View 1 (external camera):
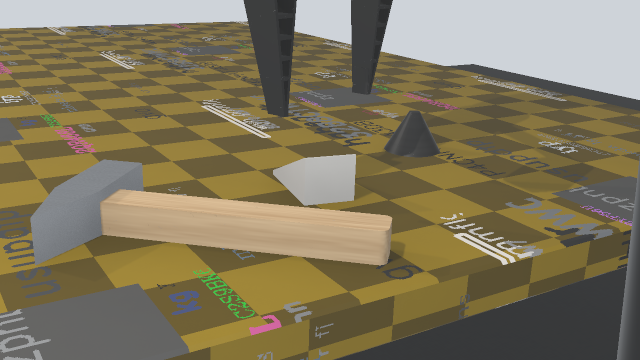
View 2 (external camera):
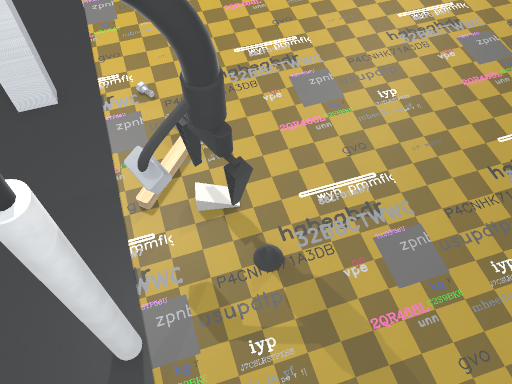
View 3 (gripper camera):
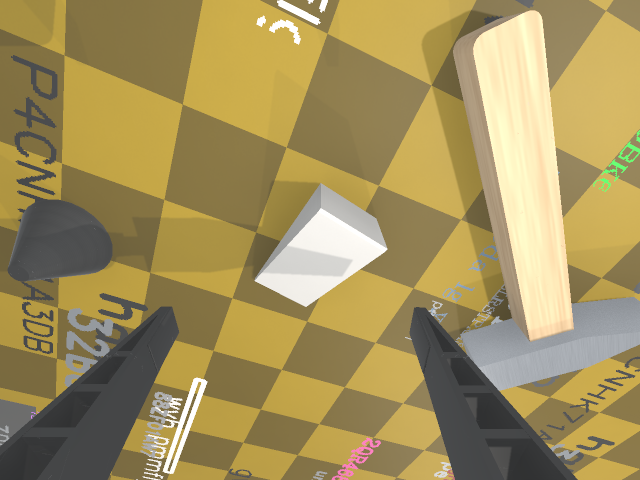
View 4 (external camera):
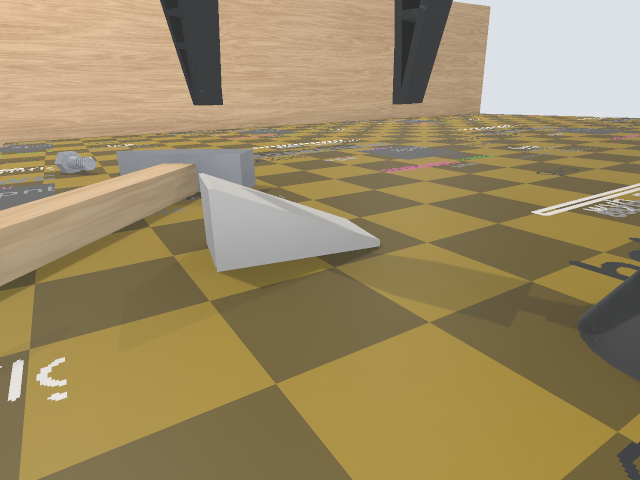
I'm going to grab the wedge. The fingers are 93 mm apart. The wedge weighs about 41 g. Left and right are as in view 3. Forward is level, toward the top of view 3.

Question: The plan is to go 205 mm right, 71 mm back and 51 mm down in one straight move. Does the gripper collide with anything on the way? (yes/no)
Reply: yes
